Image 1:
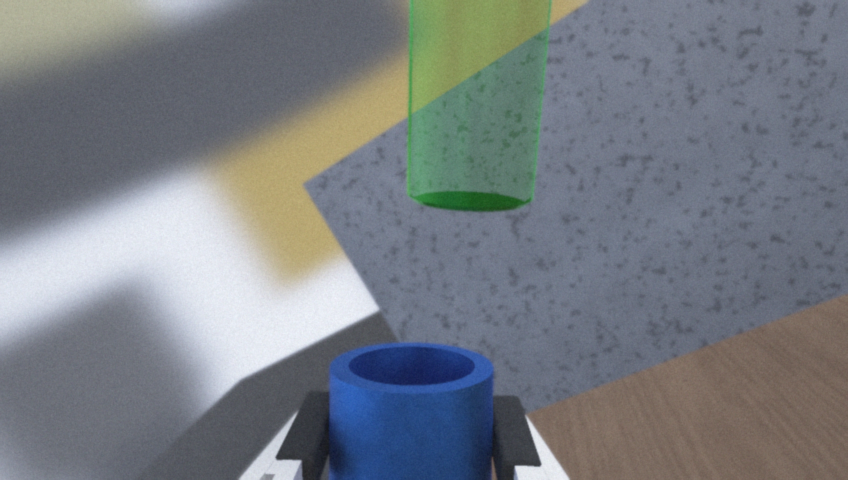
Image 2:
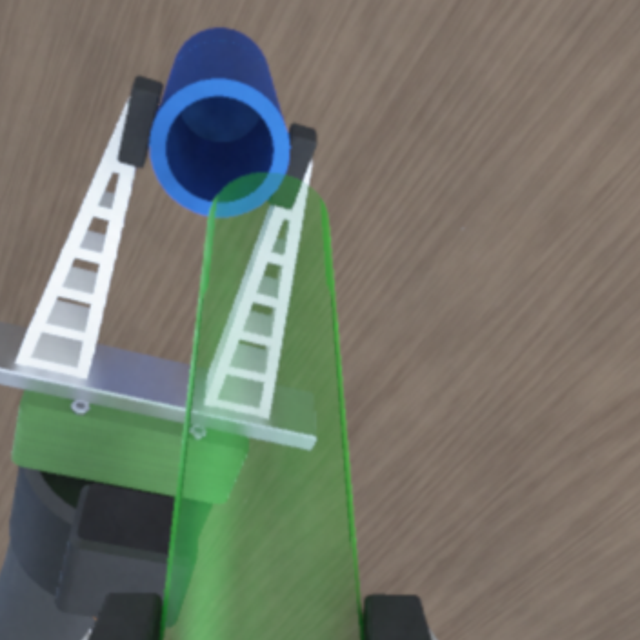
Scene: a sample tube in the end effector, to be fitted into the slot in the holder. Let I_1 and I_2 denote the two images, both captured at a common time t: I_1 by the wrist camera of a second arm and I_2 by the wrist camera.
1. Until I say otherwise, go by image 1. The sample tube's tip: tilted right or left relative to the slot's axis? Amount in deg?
Left, 1°
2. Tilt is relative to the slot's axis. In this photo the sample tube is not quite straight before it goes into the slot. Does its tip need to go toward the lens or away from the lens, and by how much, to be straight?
Toward the lens, 15°
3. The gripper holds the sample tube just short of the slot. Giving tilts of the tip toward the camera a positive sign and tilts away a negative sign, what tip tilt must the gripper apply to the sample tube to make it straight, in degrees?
+15°
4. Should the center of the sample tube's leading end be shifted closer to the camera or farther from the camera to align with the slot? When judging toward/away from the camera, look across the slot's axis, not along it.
Farther
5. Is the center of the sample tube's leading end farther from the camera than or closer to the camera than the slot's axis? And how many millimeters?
Closer, 2.0 mm
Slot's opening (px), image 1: (412, 363)
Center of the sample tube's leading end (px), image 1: (469, 200)
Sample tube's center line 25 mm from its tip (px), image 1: (476, 52)
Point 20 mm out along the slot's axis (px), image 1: (413, 258)
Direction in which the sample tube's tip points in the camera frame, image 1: [-0.02, 0.96, 0.27]
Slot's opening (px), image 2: (220, 151)
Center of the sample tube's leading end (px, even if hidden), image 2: (268, 222)
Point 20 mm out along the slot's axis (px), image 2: (219, 178)
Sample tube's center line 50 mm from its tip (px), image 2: (265, 425)
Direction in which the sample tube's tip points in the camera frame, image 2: [-0.01, -0.67, 0.74]
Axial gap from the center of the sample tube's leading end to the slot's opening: 30.9 mm
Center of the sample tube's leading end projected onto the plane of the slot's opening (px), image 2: (261, 173)
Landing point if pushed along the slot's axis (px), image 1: (466, 367)
